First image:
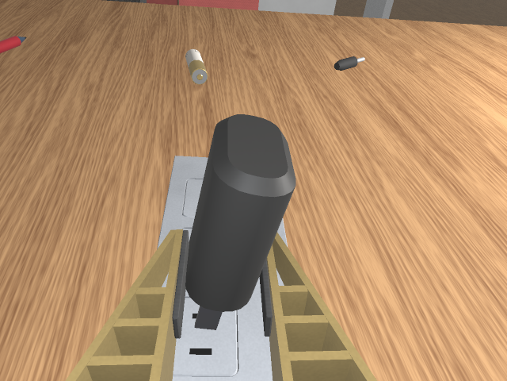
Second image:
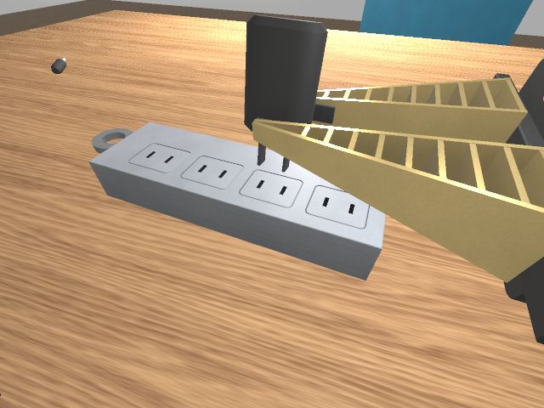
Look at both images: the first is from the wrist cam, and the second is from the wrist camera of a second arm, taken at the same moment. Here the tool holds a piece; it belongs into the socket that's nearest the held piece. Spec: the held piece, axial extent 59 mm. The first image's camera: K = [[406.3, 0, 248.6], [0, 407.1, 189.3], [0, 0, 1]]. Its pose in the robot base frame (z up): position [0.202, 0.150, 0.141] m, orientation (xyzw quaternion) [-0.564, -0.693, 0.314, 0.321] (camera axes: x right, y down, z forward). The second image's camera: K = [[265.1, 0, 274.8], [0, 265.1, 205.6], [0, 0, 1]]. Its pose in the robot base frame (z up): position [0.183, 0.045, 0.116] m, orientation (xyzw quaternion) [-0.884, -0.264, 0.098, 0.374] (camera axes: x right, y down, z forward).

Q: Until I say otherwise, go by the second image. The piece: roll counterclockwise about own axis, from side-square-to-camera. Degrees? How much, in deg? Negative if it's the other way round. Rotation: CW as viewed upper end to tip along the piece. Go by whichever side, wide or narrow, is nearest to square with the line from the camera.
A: -18
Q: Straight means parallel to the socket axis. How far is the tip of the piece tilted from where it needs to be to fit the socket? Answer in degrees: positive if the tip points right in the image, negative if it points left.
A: -4°
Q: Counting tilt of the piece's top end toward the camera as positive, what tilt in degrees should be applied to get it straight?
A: 8°
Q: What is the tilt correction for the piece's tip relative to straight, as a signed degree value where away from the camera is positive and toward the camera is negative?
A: +8°
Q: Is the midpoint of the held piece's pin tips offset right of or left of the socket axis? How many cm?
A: 0.0 cm
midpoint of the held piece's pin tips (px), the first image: (206, 308)
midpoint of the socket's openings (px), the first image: (201, 333)
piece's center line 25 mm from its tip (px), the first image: (223, 251)
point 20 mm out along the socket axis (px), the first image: (203, 292)
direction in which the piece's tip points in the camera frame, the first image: [-0.24, 0.77, 0.59]
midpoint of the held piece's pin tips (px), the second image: (273, 166)
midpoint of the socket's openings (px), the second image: (271, 187)
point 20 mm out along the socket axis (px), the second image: (272, 154)
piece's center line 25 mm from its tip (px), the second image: (278, 115)
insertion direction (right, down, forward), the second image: [-0.02, 0.71, 0.70]
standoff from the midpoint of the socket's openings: 1.3 cm
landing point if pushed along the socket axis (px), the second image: (272, 186)
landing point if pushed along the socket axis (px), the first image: (205, 333)
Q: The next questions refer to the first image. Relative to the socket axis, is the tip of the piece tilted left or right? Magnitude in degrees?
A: 9° left
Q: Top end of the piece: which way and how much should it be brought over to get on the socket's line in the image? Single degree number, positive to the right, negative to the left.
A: -9°
